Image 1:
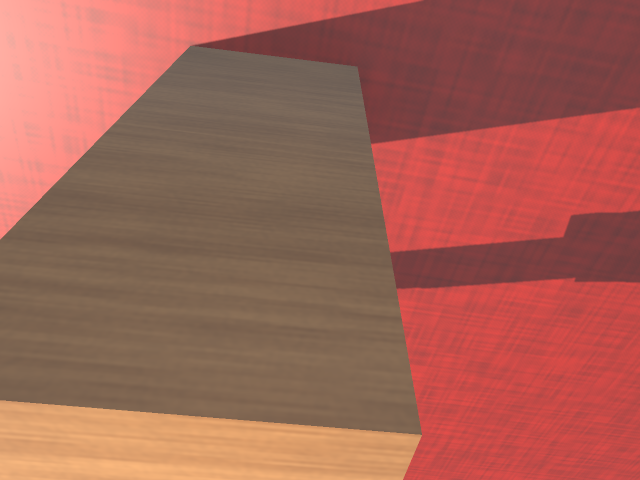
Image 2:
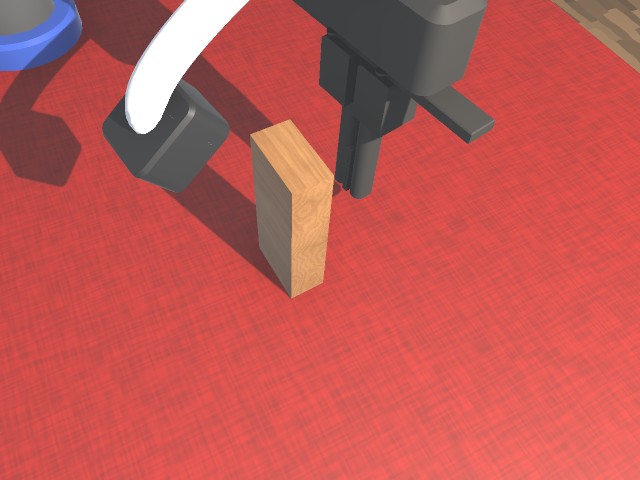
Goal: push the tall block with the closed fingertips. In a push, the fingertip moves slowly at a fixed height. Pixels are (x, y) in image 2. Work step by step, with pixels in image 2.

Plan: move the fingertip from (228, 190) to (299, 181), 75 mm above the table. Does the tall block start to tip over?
Center of mass: (290, 217)
The push is 75 mm up, and the edge of the base is 12 mm past the center of mass.
Tipping takes table friction over about 0.2, and most tables have more.
Answer: Yes.
